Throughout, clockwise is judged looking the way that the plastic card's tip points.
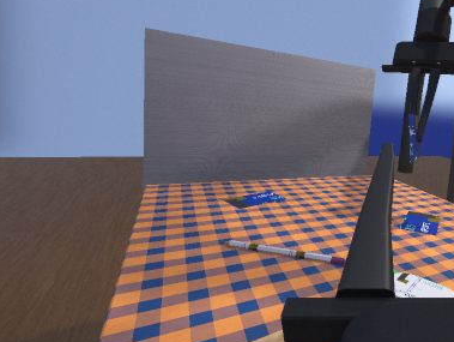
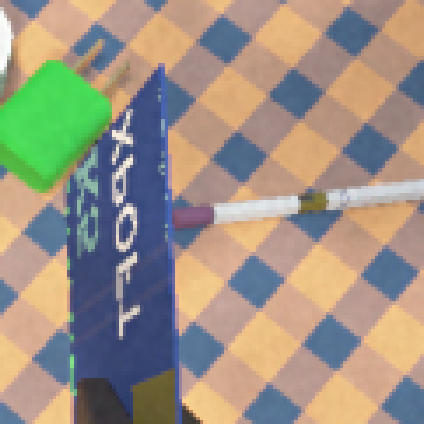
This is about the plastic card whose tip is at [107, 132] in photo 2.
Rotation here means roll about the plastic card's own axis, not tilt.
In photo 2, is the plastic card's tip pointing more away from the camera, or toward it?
Away
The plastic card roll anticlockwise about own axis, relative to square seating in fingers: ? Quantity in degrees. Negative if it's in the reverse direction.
-7
